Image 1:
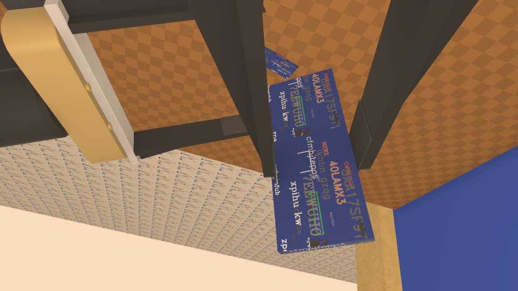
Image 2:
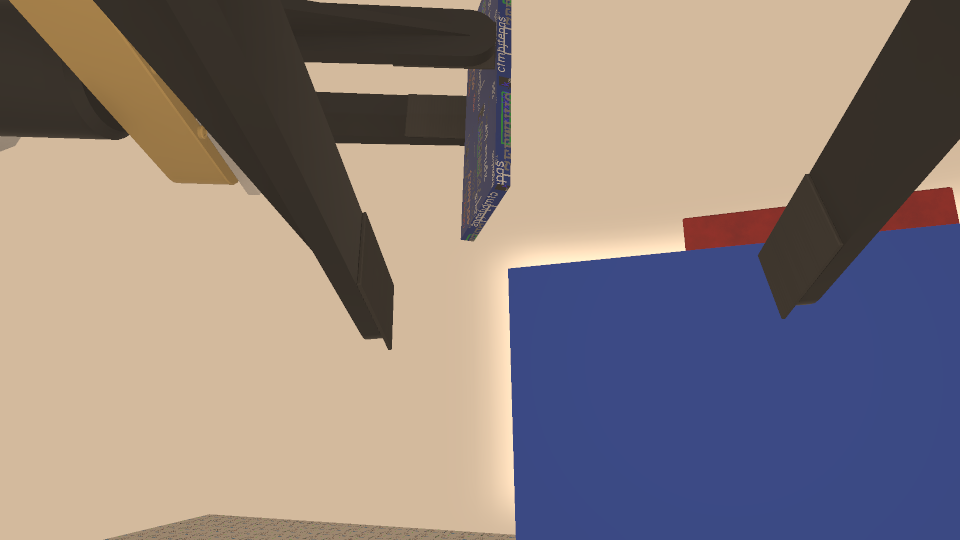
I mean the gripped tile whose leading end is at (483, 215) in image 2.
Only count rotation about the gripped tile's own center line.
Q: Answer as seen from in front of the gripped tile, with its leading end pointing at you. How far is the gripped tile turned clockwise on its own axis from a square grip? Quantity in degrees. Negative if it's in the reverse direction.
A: +15
